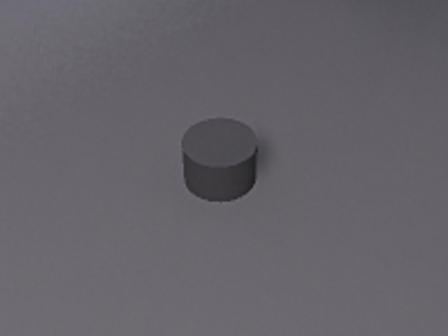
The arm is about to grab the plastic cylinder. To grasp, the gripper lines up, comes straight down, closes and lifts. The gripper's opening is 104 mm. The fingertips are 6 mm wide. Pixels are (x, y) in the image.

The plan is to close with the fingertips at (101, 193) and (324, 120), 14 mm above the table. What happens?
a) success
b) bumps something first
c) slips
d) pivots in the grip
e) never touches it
a
